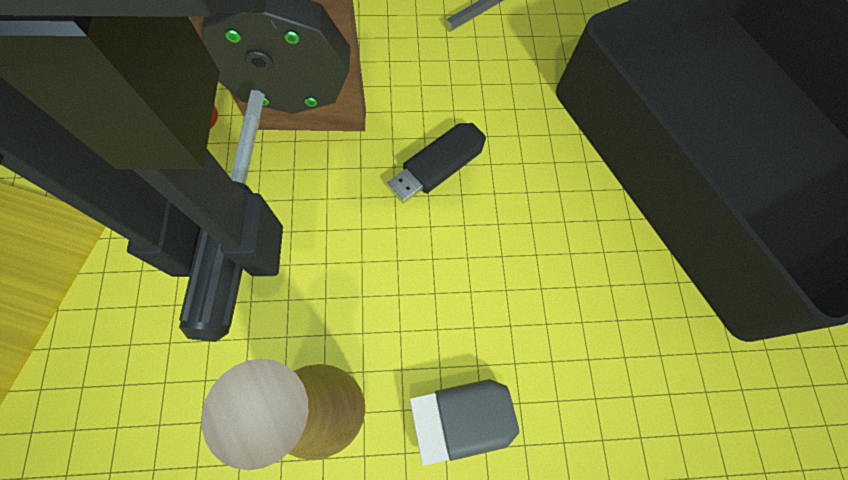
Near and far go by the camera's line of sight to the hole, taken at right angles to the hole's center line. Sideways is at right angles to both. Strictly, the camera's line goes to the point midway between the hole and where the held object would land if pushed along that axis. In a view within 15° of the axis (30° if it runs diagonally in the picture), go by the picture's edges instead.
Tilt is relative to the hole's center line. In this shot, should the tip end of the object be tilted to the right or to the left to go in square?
It should be tilted to the left.

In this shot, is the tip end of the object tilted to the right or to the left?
It's tilted to the right.

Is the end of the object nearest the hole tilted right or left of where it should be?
right

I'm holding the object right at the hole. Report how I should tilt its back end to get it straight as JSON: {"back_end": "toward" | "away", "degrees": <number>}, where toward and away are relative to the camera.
{"back_end": "toward", "degrees": 6.4}

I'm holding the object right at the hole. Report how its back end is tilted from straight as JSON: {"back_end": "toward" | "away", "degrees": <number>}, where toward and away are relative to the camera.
{"back_end": "away", "degrees": 6.4}

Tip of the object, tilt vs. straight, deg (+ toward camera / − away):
6.4°

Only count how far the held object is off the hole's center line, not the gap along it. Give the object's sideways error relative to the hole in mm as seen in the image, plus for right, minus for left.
+1.0 mm
